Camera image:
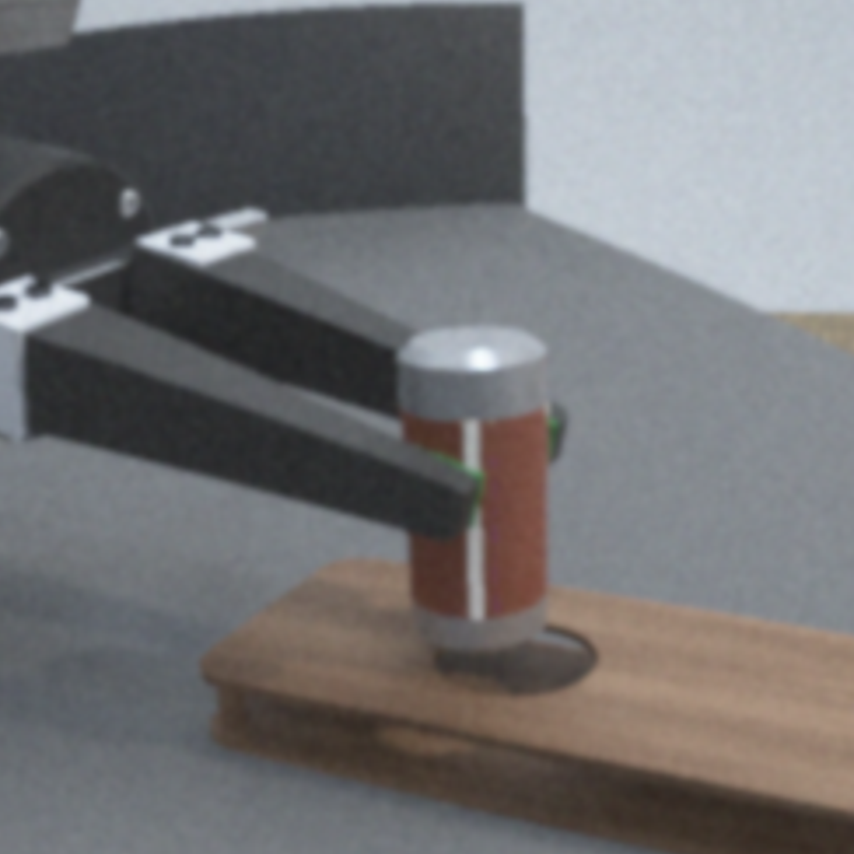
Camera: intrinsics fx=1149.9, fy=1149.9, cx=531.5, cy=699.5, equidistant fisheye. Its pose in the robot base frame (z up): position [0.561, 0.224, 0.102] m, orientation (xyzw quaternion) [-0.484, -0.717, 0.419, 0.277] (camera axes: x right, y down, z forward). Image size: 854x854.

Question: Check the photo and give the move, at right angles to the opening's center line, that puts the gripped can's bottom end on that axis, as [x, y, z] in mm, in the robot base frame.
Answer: [0.9, 6.8, 0.0]
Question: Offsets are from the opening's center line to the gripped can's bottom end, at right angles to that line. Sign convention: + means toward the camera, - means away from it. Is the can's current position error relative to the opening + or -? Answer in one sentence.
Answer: The error is -.
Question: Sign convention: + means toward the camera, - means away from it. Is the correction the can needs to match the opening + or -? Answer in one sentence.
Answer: The correction is +.
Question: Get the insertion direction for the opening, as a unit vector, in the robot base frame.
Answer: [0.00, 0.00, -1.00]
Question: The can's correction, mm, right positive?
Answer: 5.8 mm
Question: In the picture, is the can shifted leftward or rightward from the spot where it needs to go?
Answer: It's shifted leftward.
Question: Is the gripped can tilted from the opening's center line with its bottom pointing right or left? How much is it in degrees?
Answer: 0 deg
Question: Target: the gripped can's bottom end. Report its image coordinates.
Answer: (480, 629)
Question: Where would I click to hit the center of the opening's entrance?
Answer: (515, 656)
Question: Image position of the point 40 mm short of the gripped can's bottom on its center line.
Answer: (473, 397)
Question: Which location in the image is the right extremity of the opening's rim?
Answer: (598, 654)
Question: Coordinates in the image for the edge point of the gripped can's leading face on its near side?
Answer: (480, 655)
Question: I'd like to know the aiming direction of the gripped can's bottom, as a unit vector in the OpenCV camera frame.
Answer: [0.01, 0.87, 0.50]
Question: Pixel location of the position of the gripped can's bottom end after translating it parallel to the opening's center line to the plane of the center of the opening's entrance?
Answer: (480, 647)
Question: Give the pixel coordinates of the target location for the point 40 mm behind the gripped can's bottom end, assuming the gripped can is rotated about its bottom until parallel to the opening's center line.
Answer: (473, 397)
